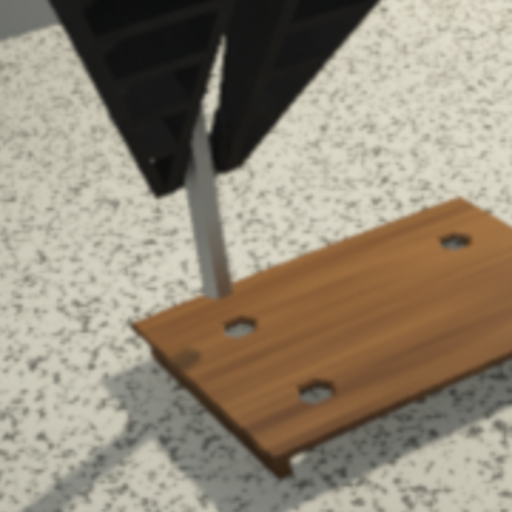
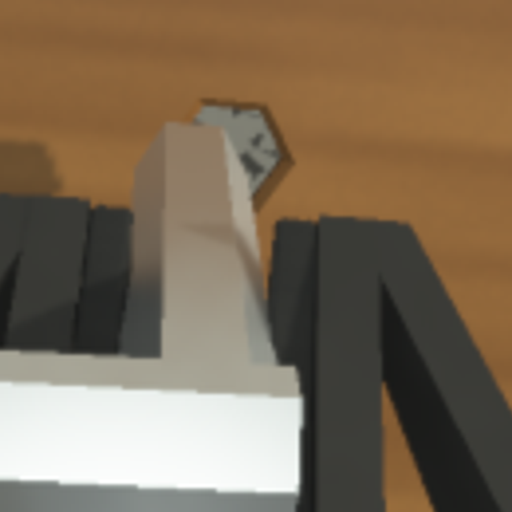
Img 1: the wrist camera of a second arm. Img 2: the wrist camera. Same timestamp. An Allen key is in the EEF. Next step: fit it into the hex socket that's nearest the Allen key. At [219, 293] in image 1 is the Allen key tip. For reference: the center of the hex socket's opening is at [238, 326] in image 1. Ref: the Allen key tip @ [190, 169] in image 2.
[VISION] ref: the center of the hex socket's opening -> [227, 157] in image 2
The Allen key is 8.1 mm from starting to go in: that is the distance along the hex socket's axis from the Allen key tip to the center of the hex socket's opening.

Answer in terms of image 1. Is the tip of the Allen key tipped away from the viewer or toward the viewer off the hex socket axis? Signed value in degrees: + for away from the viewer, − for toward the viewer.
-5
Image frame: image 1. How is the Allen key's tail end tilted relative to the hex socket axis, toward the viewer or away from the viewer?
Away
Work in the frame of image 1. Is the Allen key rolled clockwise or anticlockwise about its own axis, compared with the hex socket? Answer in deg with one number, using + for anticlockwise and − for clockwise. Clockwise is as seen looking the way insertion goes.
1
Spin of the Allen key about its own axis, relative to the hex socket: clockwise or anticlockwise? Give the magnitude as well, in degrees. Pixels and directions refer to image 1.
Anticlockwise, 1 degree
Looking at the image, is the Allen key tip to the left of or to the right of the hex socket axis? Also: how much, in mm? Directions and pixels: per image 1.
Left, 2.7 mm
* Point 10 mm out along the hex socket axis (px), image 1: [231, 284]
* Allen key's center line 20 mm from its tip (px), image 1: [203, 202]
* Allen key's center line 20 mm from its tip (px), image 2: [194, 266]
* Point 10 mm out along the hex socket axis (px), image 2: [225, 209]
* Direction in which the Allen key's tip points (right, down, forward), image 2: [-0.05, -0.19, 0.98]
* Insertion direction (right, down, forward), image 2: [-0.02, -0.27, 0.96]
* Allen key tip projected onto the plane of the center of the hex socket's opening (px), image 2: [194, 130]
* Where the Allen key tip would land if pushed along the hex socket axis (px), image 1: [225, 327]
